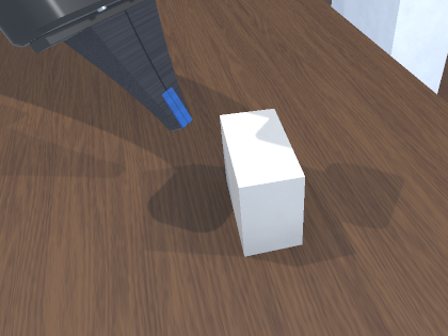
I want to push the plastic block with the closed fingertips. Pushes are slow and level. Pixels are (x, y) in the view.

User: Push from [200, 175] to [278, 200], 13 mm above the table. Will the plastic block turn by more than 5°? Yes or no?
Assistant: Yes
